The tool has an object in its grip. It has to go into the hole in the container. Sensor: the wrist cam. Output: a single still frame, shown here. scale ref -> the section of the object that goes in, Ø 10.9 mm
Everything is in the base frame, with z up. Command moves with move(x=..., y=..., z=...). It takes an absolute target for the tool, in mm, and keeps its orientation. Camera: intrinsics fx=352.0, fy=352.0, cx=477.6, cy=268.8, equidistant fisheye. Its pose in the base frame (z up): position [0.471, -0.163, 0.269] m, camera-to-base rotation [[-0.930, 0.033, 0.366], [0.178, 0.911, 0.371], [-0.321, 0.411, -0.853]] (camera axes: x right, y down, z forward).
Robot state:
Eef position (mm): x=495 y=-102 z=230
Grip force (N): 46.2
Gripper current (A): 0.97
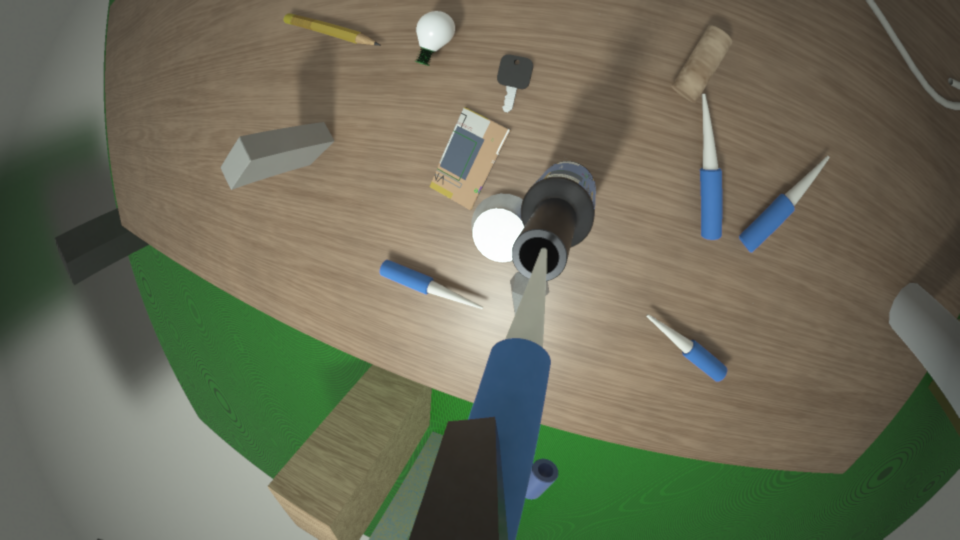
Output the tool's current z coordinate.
230

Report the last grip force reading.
46.2 N

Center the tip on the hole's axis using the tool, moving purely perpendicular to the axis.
move(x=498, y=-99, z=230)
